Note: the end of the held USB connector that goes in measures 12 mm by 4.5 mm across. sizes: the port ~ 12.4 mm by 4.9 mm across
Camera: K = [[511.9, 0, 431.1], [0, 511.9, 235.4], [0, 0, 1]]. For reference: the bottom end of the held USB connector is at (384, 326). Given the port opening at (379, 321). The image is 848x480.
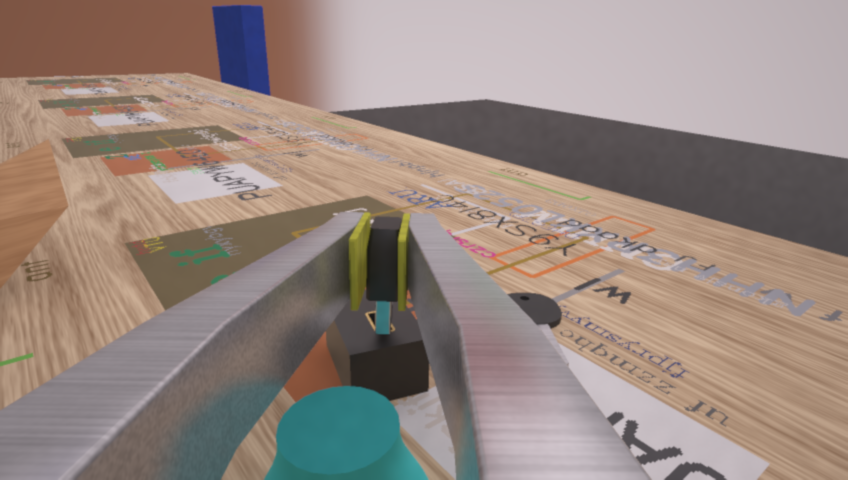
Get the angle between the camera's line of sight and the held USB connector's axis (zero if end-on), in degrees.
64

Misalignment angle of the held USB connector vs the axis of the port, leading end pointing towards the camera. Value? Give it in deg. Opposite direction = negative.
6

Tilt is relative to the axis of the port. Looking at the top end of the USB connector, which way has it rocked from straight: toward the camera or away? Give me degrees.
Away from the camera, 6°

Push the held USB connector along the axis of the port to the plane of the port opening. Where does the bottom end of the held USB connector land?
(384, 328)

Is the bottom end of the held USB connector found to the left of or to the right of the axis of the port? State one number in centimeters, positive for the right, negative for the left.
0.13

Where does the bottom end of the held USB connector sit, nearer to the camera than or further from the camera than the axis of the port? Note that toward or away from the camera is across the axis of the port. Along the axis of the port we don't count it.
nearer

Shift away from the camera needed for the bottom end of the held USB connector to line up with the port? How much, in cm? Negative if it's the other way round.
0.44

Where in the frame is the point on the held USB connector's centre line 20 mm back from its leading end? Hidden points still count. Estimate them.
(385, 266)

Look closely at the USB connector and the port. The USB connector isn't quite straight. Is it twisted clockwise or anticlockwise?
clockwise

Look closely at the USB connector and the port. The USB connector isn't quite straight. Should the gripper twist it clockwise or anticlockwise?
anticlockwise

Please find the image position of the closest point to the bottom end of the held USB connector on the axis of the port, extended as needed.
(379, 318)

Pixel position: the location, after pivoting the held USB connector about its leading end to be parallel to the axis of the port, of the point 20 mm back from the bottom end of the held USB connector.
(383, 269)

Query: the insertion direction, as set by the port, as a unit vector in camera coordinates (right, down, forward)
[-0.03, 0.93, 0.37]

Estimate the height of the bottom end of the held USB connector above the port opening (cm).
0.10

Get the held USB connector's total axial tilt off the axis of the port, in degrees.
6
